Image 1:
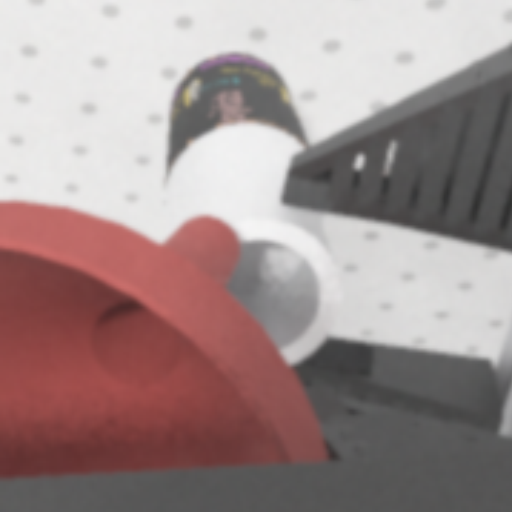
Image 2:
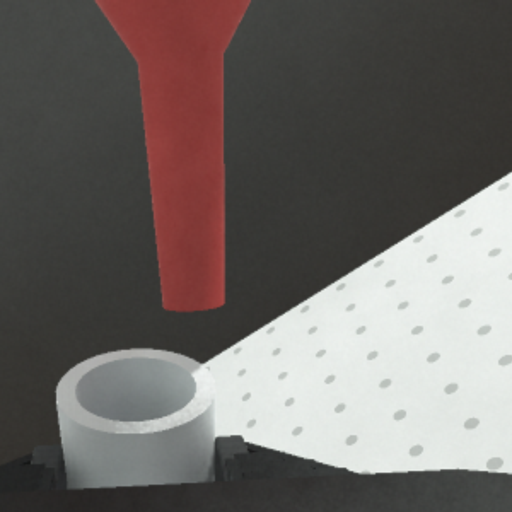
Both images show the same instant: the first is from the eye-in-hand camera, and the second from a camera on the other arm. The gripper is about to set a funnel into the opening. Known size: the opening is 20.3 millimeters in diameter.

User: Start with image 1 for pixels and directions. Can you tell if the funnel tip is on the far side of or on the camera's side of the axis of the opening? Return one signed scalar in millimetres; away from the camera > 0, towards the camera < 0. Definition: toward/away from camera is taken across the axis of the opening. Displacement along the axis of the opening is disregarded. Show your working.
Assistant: Image 1: tip at (206, 247), opening at (256, 298)
Image 2: tip at (193, 304), opening at (135, 387)
Let g be the gap along the axis, d the offset away from image 1's camera, and s the offset to the right in image 1
s ≈ -7.0 mm
In image 1 it looks -8.7 mm out along the axis: 0.38 g + 0.93 d + 0.04 s = -8.7
In image 2 it looks 13.6 mm out along the axis: 0.85 g - 0.14 d - 0.51 s = 13.6
Solving: g = 9.7 mm, d = -13.0 mm
So: -13.0
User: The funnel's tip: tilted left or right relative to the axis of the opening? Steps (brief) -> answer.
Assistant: Tip at (206, 247)
50 mm back along its center line: (105, 384)
If it were straight, that would be at (212, 394)
The difference has a component of 106.0 px left
At about 8.74 px/mm, that's 106.0 / 8.74 = 12.1 mm
Its rear end leans asin(12.1 / 50) = 14° that way, so its tip points right
So: Right
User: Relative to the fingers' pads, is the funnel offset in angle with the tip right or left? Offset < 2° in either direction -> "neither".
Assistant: Right
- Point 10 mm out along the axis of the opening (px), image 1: (260, 322)
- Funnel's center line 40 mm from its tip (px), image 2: (179, 44)
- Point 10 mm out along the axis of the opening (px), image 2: (132, 333)
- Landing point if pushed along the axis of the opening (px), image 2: (193, 354)
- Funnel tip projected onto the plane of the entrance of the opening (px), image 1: (205, 227)
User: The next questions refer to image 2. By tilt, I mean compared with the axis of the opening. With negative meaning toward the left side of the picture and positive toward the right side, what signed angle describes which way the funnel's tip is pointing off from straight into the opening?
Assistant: +3°
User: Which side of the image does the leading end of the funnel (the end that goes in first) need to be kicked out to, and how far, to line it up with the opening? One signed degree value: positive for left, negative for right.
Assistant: 3°
